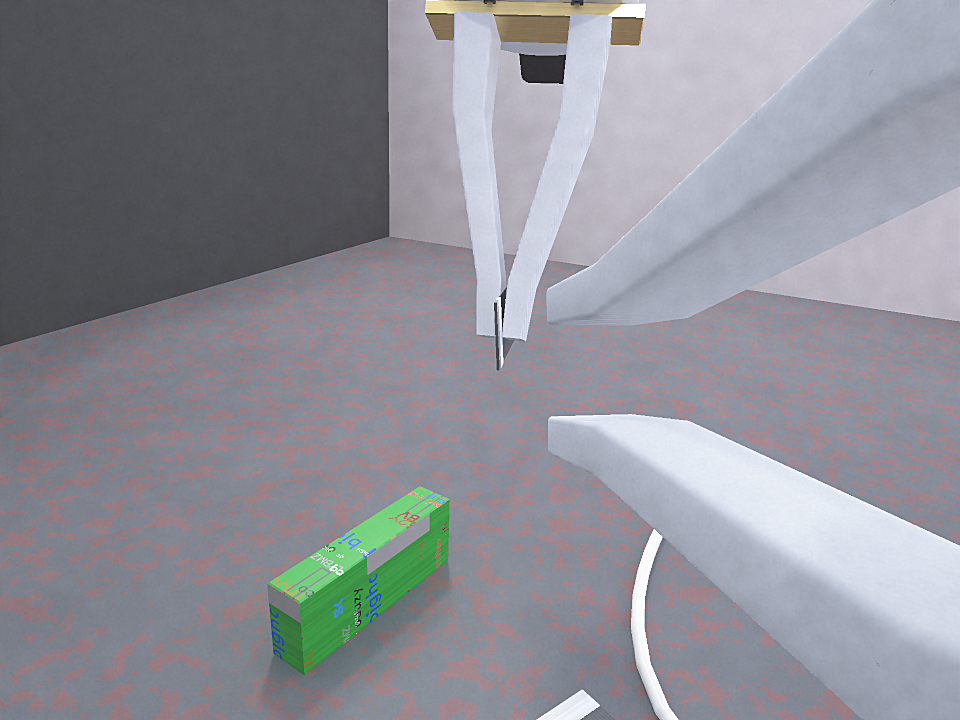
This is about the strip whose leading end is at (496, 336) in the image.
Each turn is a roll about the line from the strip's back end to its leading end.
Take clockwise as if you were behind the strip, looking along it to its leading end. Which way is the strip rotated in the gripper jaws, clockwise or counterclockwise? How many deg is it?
clockwise, 6°
